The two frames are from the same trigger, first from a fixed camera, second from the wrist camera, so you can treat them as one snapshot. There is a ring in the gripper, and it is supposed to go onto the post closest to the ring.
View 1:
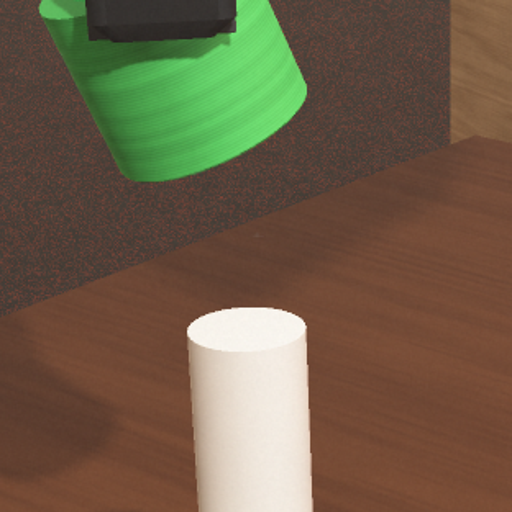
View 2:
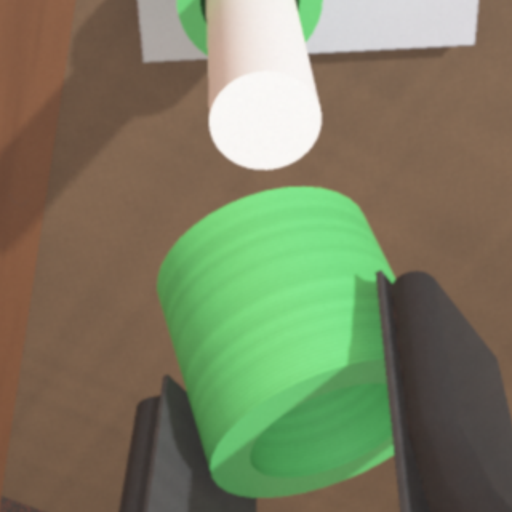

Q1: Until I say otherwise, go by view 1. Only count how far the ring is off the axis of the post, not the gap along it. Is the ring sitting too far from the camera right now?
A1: Yes
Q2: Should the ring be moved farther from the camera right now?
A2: No
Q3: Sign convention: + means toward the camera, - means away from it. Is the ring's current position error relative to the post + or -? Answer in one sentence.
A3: The error is -.
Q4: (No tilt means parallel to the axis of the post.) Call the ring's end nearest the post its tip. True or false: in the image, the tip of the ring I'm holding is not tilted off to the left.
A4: True
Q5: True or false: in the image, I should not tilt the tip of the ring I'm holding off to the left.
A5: False
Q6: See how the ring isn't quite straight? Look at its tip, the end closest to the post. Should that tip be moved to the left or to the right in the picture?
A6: Left
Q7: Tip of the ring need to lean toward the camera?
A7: Yes
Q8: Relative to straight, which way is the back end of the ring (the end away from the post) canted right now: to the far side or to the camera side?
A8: Camera side
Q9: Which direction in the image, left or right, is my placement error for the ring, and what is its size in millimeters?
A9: Left, 2.5 mm
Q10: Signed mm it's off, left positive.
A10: 2.5 mm
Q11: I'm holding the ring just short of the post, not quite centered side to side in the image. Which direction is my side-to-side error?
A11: Leftward.
